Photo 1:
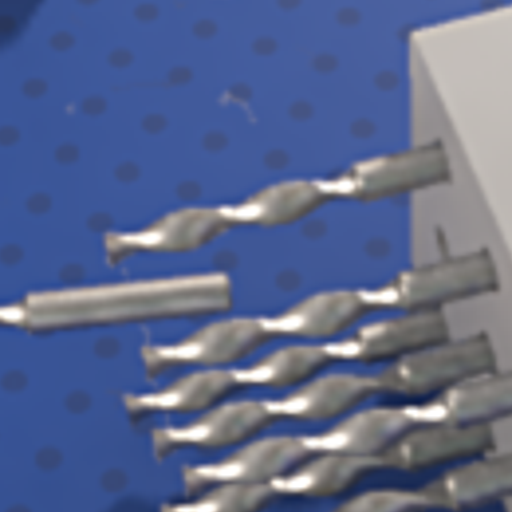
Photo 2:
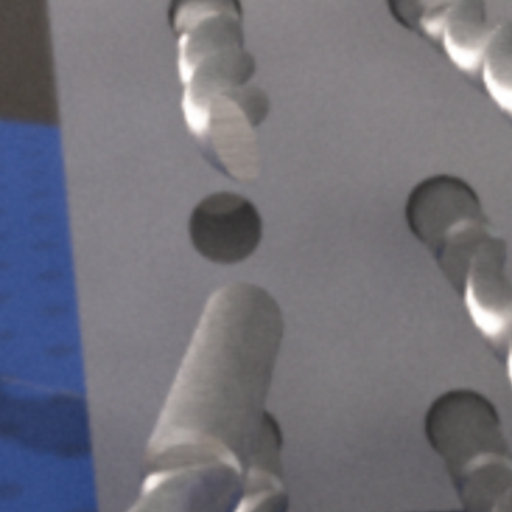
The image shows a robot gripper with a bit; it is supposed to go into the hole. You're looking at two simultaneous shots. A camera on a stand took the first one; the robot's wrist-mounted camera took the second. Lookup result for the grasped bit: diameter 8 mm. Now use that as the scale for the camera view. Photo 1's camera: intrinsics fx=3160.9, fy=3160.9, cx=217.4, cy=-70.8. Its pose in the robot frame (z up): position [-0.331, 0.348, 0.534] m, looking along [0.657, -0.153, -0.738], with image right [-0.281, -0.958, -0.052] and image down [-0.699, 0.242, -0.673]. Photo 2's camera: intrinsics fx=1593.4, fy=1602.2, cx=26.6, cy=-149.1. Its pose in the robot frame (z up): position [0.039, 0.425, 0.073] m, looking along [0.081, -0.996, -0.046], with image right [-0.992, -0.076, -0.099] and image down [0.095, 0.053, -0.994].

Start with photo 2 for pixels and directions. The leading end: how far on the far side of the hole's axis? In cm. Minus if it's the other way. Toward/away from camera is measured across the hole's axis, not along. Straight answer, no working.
-0.4
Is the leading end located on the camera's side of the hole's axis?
yes
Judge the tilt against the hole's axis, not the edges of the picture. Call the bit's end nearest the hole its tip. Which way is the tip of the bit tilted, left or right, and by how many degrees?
Right, 8.6 degrees
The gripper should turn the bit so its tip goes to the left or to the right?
So the tip goes to the left.
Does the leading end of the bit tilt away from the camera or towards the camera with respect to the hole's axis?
away
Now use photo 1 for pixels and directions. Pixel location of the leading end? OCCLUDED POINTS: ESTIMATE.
x=229, y=292
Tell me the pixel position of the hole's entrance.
x=443, y=245
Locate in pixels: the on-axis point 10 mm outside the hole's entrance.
x=396, y=258
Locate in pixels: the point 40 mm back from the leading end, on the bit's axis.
x=31, y=314
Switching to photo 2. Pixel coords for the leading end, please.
x=244, y=320
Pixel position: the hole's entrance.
x=225, y=228
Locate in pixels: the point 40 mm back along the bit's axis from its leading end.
x=191, y=478
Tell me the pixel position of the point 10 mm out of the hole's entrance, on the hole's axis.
x=229, y=251
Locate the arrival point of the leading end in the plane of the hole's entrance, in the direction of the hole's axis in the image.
x=223, y=198
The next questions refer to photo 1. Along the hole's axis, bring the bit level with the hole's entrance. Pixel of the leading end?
x=443, y=234
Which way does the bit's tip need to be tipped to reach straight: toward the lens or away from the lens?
Away from the lens, by 2.8°.
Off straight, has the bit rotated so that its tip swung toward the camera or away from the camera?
Toward the camera
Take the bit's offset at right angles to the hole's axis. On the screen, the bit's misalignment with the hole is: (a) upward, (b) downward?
(a) upward
